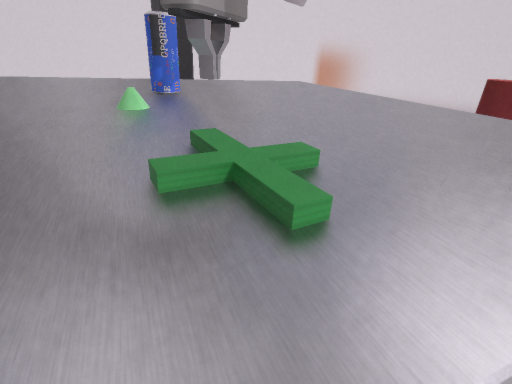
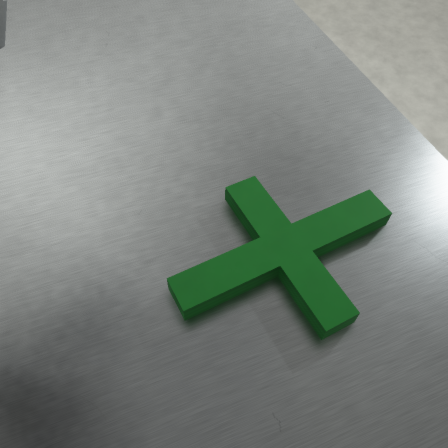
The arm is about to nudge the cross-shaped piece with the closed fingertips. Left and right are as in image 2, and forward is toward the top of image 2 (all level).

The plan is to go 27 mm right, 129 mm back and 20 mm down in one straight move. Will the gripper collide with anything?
No.
